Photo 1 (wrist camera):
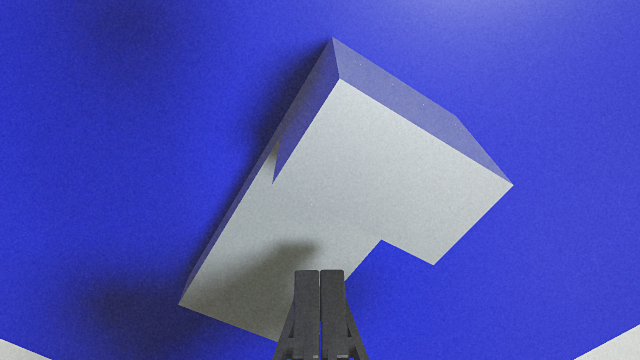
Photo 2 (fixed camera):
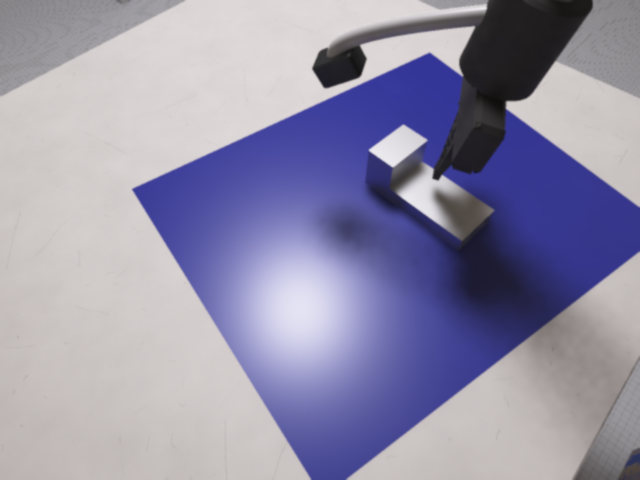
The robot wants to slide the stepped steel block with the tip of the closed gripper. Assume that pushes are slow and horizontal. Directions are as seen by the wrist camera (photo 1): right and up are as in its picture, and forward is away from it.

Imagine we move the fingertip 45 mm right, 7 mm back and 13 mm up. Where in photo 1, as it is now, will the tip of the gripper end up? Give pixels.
(456, 240)

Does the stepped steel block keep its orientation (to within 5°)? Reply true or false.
true

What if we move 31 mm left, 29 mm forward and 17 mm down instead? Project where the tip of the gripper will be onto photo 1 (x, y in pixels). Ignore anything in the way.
(246, 299)

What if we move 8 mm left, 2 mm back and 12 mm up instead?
(295, 241)

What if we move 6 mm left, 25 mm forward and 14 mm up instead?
(304, 225)

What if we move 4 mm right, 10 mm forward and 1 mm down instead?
(329, 270)

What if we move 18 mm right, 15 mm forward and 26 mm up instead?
(366, 198)

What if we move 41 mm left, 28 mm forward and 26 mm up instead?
(221, 195)
